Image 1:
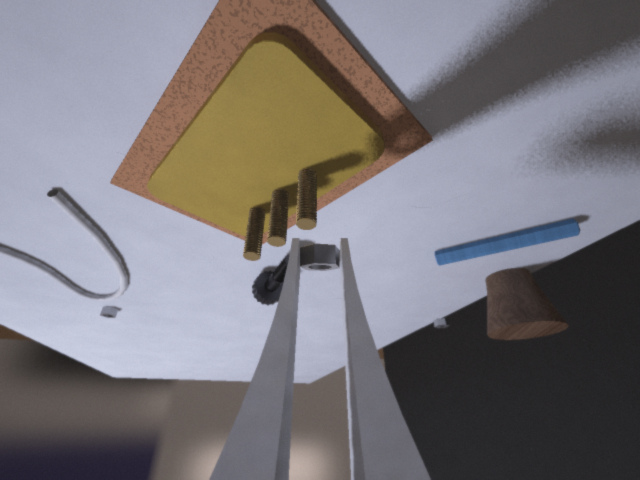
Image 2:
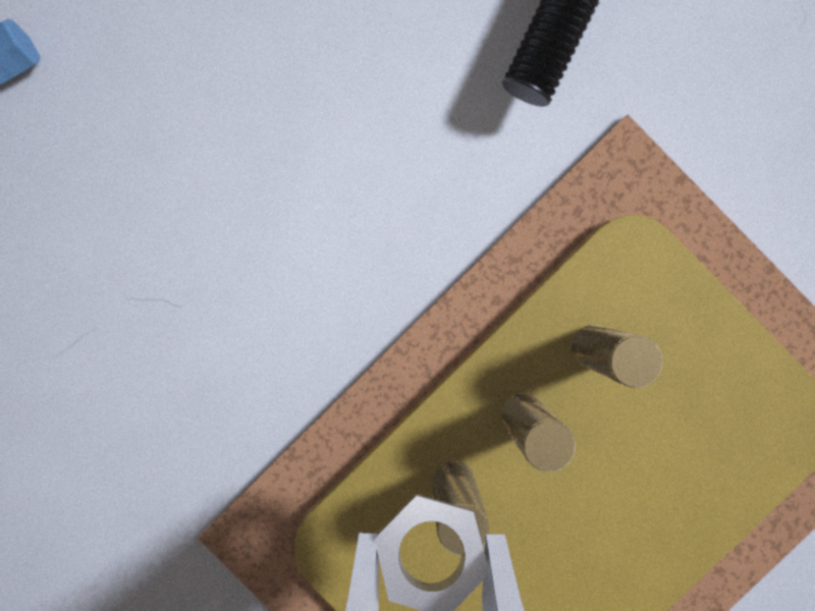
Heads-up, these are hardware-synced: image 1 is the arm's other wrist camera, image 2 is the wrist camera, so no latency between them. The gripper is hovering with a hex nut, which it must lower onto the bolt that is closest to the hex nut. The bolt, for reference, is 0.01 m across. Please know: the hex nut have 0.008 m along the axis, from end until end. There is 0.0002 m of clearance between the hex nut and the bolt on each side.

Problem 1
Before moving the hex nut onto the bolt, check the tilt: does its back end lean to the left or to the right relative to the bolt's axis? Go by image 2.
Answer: right
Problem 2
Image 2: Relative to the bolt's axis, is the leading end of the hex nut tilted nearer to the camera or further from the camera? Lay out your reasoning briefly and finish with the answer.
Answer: If it were straight, the hex nut would be seen about 21° from end-on
It's seen about 6° from end-on
Its back end leans 21 - 6 = 15° nearer to the camera, so its leading end points further from the camera
=> further
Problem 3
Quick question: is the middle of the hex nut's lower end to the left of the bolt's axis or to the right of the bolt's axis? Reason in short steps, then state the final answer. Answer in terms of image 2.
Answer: Leading end at (430, 549), bolt at (463, 530)
Gap along the axis ≈ 12.1 mm
Pushed straight on, it lands at (428, 524)
Its miss has a component of 33.3 px to the left
Scale that way ≈ 5.43 px/mm
Offset = 33.3 / 5.43 = 6.1 mm
=> left
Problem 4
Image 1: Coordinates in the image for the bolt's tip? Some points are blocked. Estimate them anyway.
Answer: (306, 224)
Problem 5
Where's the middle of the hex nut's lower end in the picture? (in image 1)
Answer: (320, 248)
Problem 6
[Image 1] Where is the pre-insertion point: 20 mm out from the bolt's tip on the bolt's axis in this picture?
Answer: (305, 263)
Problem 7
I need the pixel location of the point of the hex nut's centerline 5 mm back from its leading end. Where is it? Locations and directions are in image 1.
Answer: (320, 259)
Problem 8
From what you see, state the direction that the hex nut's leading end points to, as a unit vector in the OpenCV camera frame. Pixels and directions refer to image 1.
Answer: [0.00, -0.96, 0.28]
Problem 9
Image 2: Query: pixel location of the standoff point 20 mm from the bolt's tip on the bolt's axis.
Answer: (472, 576)
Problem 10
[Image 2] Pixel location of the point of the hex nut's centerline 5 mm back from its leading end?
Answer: (431, 553)
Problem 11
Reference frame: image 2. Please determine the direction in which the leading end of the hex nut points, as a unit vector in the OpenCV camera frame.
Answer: [0.01, 0.23, 0.97]
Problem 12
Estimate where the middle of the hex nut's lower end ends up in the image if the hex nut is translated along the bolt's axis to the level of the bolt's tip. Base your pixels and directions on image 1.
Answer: (320, 226)
